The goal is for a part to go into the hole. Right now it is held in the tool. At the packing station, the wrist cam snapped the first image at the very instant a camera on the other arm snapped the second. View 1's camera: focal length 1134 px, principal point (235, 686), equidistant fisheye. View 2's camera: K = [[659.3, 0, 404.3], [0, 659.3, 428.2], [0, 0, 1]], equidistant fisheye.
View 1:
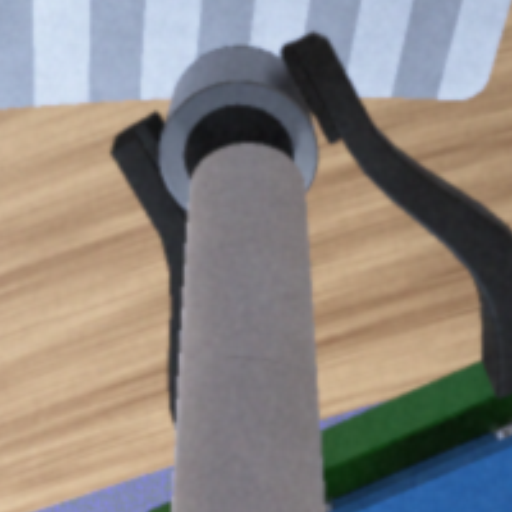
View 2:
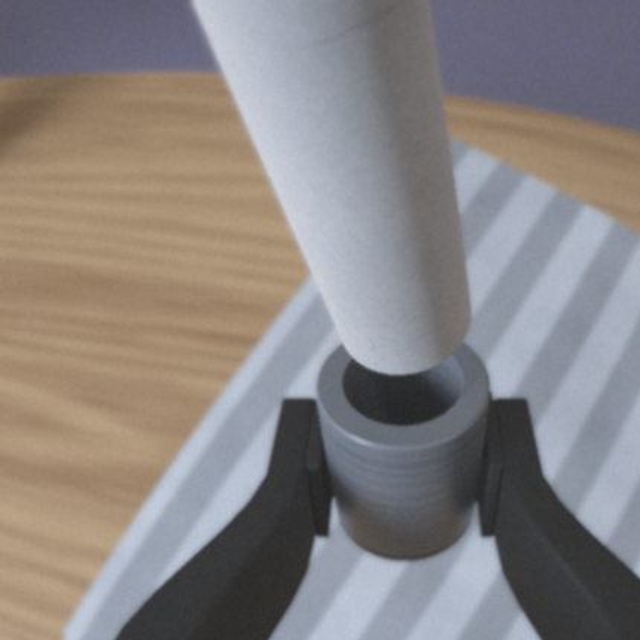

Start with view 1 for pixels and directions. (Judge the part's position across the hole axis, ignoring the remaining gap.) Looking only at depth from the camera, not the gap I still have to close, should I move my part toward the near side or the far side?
Toward the near side.

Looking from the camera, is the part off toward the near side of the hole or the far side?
Far side

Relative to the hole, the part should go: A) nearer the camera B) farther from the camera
A

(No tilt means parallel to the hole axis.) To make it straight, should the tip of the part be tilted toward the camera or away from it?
The tip should be tilted 17° away from the camera.

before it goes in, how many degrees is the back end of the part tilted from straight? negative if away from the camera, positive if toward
-17°

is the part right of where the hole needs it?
yes

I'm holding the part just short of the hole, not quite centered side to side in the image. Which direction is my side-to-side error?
Rightward.
